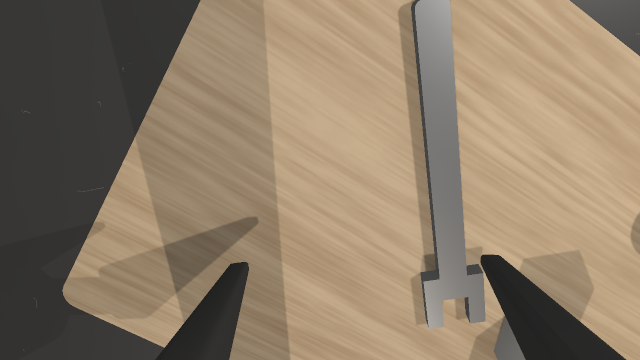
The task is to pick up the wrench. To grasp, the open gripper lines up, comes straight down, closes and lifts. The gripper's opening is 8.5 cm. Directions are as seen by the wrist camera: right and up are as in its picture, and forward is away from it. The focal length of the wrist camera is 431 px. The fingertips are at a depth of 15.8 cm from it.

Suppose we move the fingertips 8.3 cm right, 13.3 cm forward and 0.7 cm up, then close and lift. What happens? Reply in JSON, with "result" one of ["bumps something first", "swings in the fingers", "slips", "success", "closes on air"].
{"result": "closes on air"}
